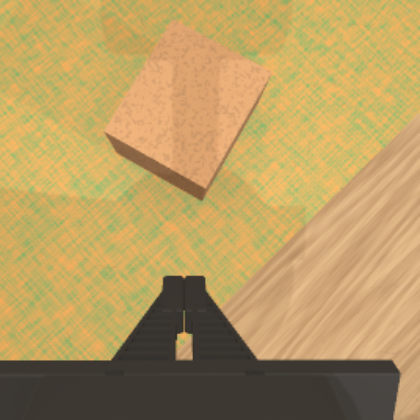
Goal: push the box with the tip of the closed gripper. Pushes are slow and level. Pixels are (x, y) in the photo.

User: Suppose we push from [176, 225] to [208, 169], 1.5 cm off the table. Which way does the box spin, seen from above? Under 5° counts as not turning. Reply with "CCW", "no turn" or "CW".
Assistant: CCW
